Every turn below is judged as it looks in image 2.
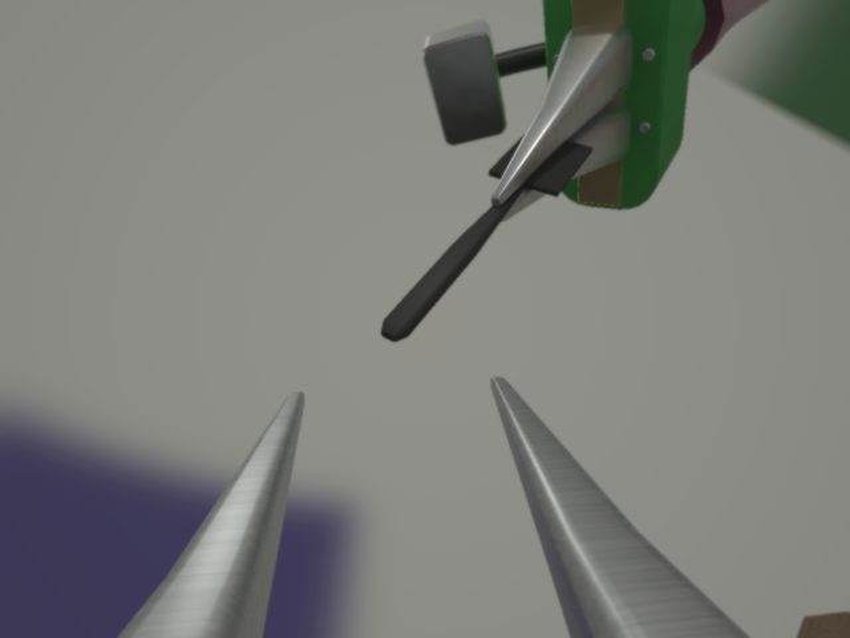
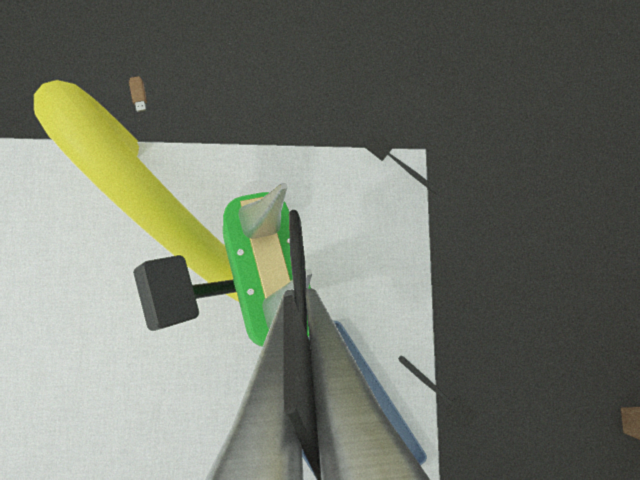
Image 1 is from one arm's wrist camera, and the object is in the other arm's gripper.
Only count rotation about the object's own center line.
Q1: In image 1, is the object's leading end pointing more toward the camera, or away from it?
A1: toward
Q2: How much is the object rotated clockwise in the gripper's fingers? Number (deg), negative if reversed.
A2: -14
